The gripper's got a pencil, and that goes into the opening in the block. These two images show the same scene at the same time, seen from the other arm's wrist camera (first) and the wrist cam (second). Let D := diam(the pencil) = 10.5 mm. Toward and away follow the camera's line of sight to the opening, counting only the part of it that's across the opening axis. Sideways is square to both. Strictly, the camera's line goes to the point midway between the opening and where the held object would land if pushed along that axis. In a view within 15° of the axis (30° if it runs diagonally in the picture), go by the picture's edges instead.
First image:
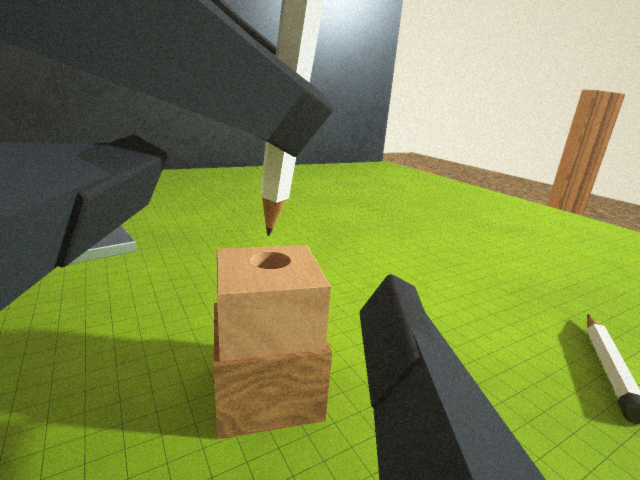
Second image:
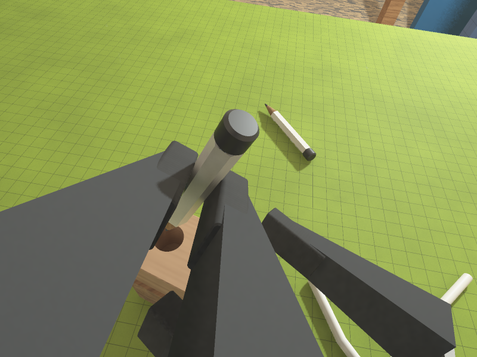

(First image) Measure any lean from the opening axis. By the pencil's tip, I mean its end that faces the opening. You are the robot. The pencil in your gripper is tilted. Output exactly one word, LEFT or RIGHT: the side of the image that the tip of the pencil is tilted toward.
LEFT
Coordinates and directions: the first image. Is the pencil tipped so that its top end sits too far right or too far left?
right
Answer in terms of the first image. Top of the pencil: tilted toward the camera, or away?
Toward
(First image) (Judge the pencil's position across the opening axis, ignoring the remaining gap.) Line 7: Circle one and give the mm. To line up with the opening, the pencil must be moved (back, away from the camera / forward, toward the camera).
Back, away from the camera, 1 mm
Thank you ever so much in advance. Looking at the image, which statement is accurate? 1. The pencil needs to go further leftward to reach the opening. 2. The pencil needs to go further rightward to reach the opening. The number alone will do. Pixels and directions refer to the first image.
2
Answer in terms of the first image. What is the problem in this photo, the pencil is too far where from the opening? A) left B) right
A
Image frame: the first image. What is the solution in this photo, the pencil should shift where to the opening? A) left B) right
B
